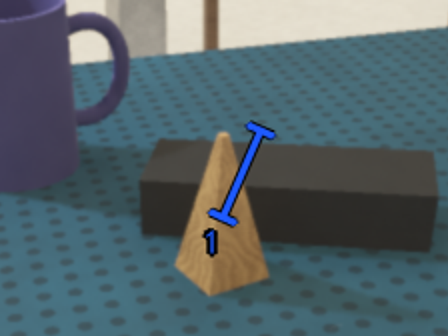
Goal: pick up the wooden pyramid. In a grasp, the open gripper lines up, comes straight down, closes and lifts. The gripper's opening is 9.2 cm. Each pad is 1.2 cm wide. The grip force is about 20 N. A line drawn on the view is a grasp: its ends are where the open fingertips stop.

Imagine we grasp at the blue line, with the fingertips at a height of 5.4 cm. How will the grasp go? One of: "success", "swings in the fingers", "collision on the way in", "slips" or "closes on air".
slips
